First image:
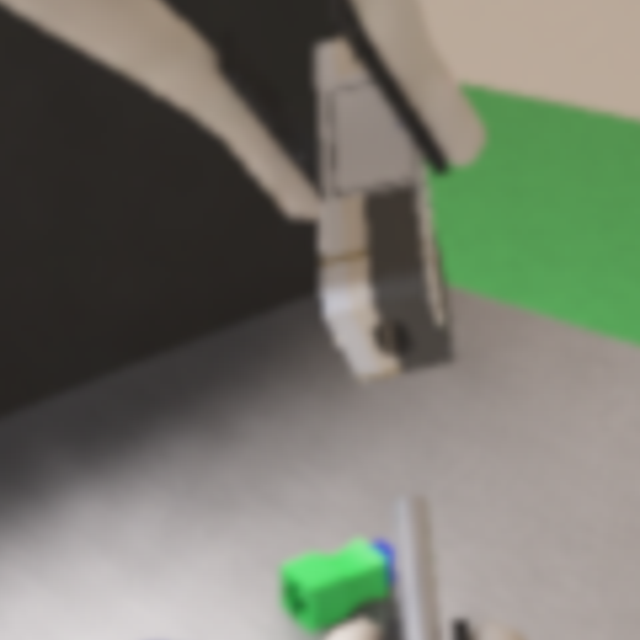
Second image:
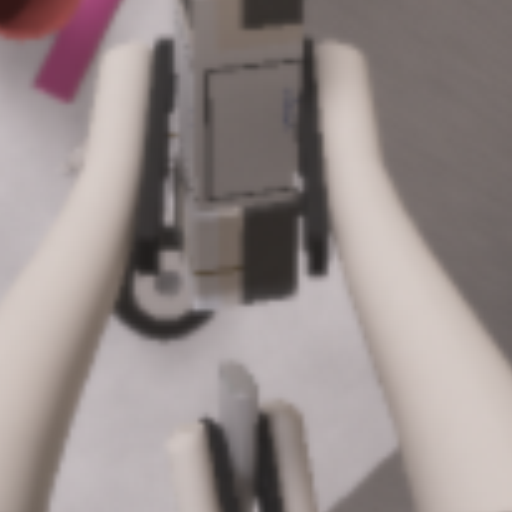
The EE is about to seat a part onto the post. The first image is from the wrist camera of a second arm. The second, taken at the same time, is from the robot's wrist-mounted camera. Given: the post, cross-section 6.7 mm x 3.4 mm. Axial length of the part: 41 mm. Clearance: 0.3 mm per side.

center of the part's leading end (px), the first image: x=392, y=339
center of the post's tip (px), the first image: x=409, y=507
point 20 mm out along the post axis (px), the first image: x=392, y=335
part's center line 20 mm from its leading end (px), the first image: x=379, y=196
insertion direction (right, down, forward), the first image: [0.09, 0.82, -0.56]
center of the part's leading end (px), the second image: x=233, y=259
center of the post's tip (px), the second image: x=238, y=376
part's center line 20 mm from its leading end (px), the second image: x=233, y=126
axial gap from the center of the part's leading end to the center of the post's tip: 20.5 mm
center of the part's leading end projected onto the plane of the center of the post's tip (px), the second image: x=233, y=368
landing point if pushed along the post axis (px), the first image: x=409, y=513
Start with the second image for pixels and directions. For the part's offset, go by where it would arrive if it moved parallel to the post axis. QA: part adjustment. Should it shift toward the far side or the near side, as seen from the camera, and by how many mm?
Near side, 1.3 mm
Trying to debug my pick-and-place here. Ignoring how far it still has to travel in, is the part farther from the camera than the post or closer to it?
Farther
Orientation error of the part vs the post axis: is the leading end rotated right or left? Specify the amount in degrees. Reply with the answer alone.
0 degrees
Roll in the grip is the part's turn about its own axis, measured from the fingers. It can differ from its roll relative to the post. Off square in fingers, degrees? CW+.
-11°
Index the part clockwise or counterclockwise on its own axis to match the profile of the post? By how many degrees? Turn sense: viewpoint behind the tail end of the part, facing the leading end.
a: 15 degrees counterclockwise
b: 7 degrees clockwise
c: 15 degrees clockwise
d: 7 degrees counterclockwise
a
